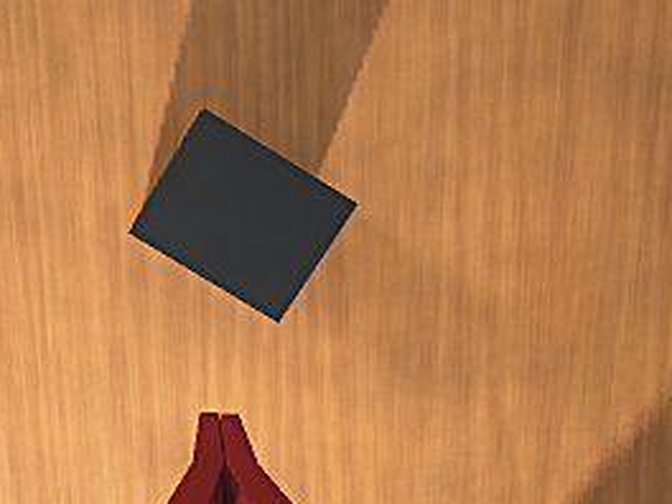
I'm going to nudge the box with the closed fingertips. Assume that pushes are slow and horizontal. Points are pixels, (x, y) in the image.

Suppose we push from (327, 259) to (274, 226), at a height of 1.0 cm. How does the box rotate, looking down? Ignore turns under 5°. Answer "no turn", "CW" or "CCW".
no turn
